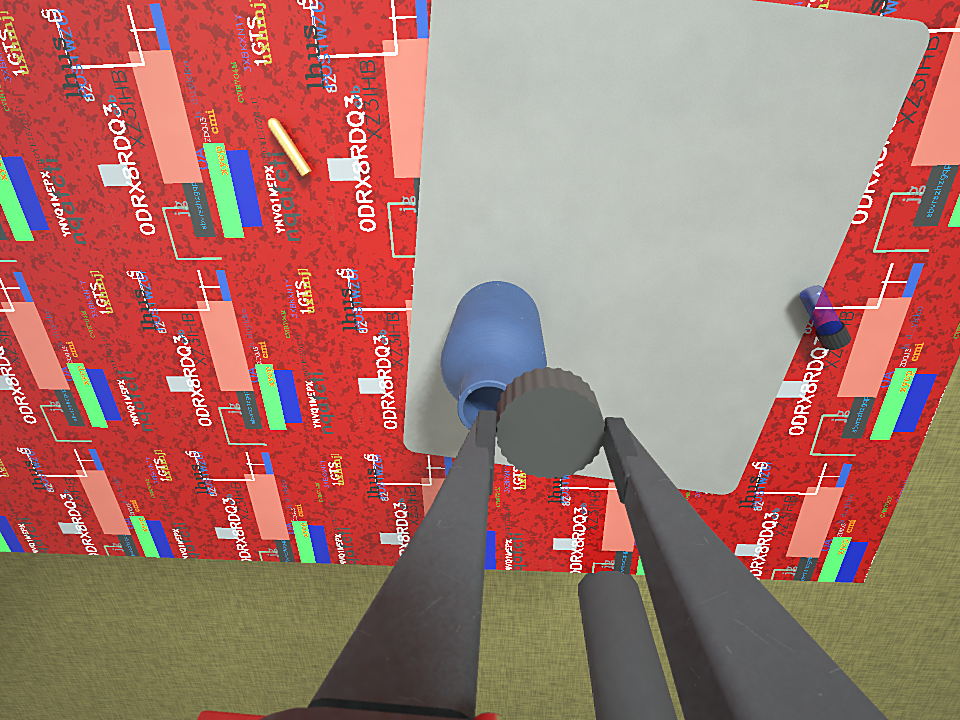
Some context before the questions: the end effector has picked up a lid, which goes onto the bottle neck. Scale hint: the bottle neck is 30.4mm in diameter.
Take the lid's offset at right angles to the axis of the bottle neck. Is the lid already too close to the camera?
Yes
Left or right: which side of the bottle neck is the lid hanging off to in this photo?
right
